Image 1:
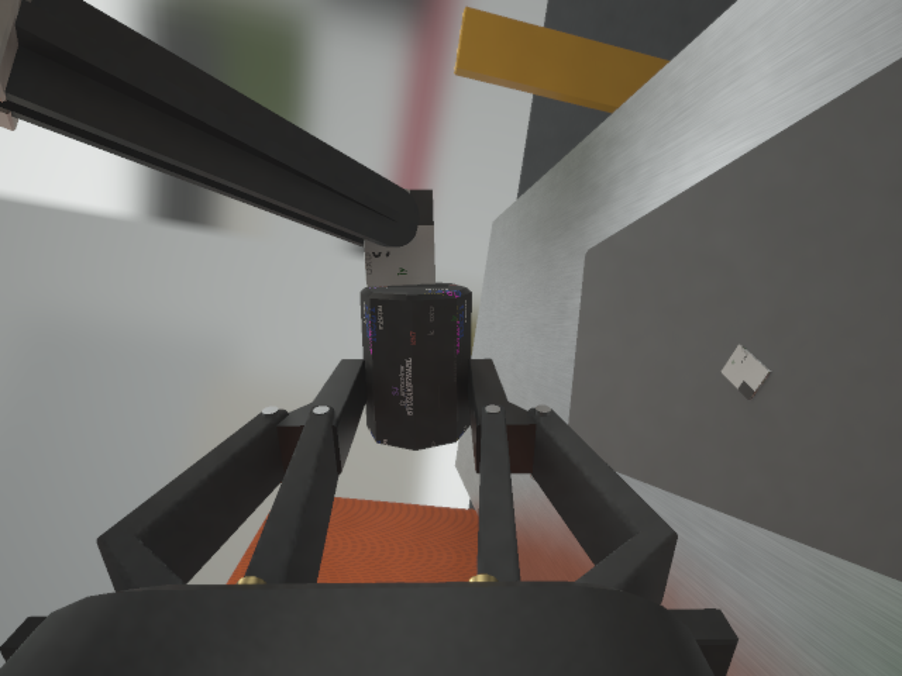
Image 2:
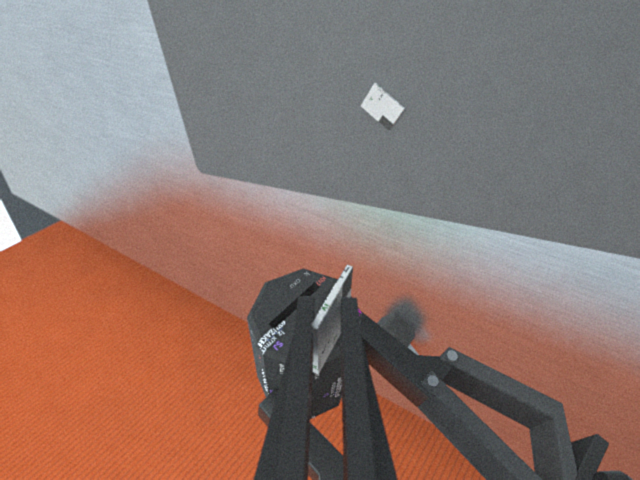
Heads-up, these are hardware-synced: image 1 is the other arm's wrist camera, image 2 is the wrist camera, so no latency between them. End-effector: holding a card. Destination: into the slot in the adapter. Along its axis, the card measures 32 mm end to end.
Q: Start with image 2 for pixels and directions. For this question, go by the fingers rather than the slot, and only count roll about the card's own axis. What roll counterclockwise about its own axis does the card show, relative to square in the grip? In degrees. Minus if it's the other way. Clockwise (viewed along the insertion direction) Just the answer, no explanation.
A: -26
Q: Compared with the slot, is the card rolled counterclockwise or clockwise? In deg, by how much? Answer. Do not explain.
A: counterclockwise, 14°
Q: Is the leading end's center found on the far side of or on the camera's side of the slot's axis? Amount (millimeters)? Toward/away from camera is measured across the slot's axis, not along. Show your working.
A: Image 2: leading end at x=331, y=344, slot at x=295, y=304
Image 1: leading end at x=401, y=285, slot at x=416, y=285
Let g be the gap along the axis, d the offset away from image 2's camera, and s the offset to the right in image 2
s ≈ 13.9 mm
In image 2 it looks -13.8 mm out along the axis: 0.51 g + 0.86 d - 0.07 s = -13.8
In image 1 it looks 0.2 mm out along the axis: 0.99 g + 0.07 d - 0.1 s = 0.2
Solving: g = 2.8 mm, d = -16.6 mm
Answer: camera's side, 16.6 mm
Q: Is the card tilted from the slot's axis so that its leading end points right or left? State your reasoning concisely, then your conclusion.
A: Leading end at x=331, y=344
30 mm back along its center line: x=332, y=298
If it were straight, that would be at x=337, y=299
The difference has a component of 4.4 px left
At about 3.34 px/mm, that's 4.4 / 3.34 = 1.3 mm
Its tail end leans asin(1.3 / 30) = 2° that way, so its leading end points right
Answer: right
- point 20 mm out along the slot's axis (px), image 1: x=415, y=234
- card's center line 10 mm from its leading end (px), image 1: x=400, y=256
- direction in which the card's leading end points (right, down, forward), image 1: [0.03, 0.98, 0.20]
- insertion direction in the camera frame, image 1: [0.00, 0.97, 0.24]
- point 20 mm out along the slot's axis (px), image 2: x=294, y=274
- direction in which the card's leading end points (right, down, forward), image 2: [0.01, 0.63, 0.78]
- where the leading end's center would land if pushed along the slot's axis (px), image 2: x=331, y=347
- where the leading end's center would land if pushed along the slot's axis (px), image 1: x=401, y=293
